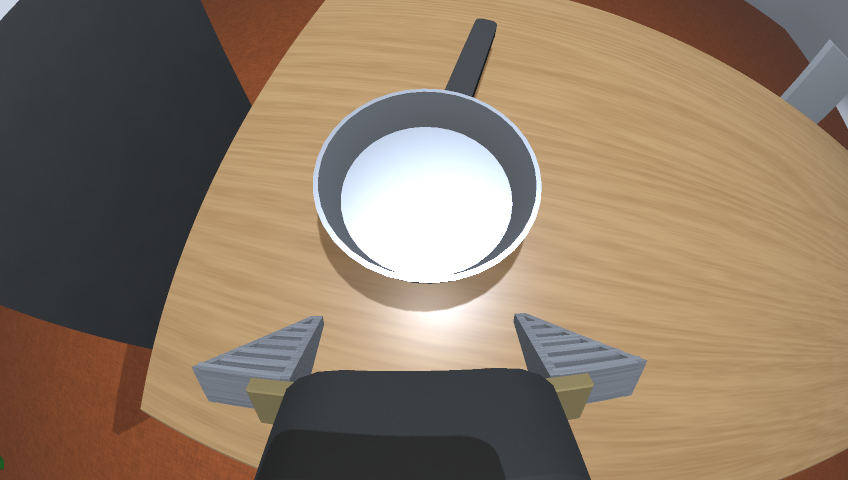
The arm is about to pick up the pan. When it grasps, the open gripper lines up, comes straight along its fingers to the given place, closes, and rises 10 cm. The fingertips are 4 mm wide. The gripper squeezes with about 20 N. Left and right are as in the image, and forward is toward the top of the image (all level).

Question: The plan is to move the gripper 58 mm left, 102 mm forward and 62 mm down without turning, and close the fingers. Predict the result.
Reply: It swings in the fingers, since they grip too far from its center of mass.

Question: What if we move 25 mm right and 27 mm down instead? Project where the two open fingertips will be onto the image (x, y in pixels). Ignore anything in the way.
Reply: [390, 331] and [547, 325]

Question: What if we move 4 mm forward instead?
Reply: [324, 311] and [513, 308]

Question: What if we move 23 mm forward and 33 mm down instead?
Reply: [343, 286] and [494, 284]

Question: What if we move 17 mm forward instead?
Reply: [326, 280] and [511, 278]
